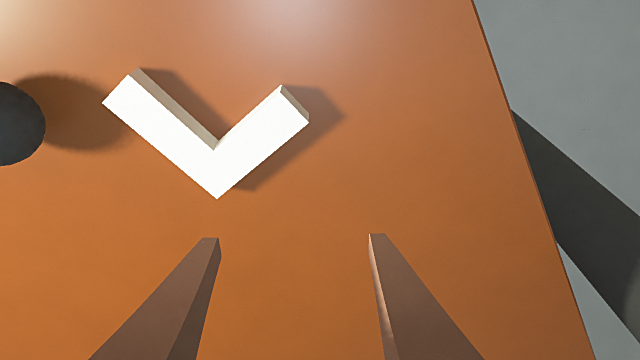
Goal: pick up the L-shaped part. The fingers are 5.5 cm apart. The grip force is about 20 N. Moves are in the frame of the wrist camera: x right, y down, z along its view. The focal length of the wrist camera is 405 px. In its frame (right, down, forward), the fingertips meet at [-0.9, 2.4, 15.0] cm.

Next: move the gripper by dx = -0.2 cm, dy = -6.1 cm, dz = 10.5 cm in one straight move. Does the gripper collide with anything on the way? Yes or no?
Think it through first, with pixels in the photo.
Path of the gripper's tip: [294, 244] to [302, 121]
Height above the table: 12.9 cm to 0.8 cm
After 11.4 cm, a finger hits the L-shaped part at [257, 132].
Answer: Yes
